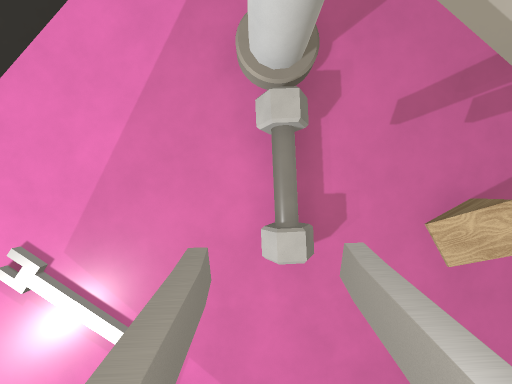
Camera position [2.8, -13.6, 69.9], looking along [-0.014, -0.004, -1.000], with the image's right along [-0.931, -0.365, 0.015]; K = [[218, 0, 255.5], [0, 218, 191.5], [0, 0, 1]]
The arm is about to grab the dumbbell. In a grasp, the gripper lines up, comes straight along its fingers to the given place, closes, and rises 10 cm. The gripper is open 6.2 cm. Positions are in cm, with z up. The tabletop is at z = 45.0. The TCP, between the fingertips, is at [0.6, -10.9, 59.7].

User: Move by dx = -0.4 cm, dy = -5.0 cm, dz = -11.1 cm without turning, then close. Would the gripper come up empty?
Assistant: Yes

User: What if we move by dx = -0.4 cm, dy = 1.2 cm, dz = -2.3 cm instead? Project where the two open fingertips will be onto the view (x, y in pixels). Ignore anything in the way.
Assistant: [215, 273] and [323, 270]

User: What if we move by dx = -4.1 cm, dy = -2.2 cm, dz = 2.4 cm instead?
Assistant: [325, 269] and [493, 263]

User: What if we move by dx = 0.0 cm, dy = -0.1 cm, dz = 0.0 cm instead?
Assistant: [210, 262] and [342, 258]

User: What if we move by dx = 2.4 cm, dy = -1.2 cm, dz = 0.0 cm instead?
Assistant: [171, 222] and [303, 218]
